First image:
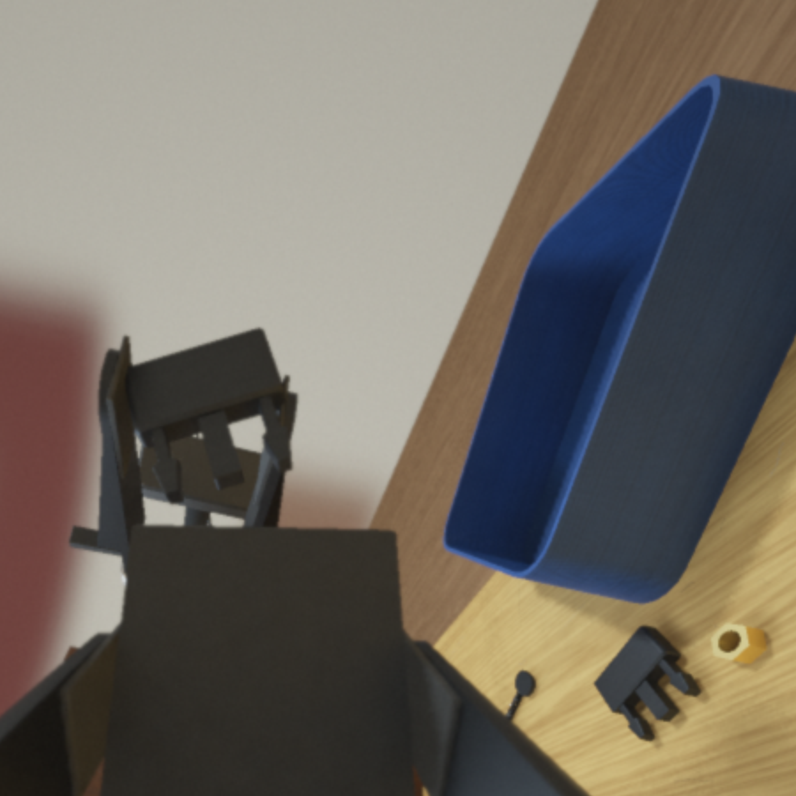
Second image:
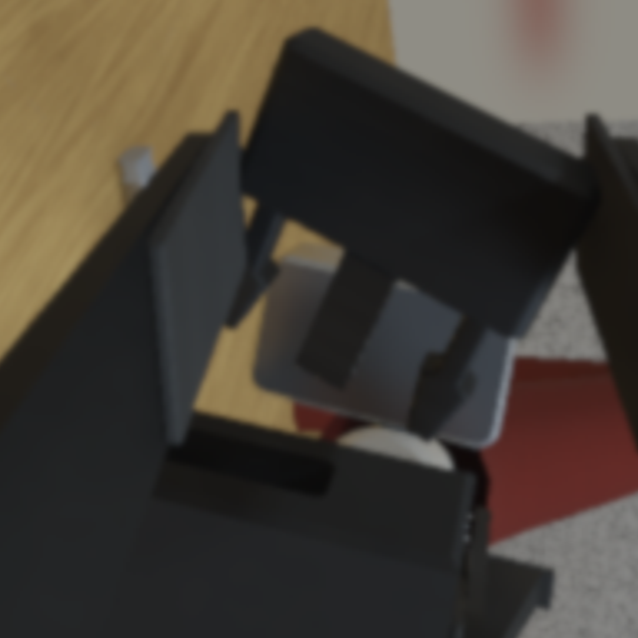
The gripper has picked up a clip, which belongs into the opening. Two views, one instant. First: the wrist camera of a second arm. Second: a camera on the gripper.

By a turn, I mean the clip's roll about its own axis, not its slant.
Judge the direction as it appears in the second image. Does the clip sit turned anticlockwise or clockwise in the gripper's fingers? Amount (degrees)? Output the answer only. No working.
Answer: clockwise, 17°
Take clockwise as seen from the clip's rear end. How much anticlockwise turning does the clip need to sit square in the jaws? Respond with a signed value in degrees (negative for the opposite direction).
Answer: 17
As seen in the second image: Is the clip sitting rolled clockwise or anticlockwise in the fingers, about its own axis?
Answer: clockwise
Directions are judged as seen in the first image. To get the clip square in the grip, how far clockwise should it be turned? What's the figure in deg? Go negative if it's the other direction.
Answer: 17
